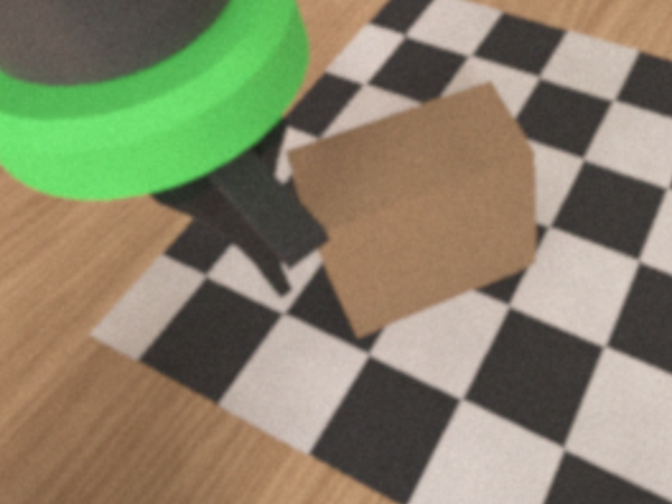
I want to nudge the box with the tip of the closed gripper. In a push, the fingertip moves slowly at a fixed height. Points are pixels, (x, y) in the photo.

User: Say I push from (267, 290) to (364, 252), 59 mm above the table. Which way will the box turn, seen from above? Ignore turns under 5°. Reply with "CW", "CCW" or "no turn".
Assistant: CCW
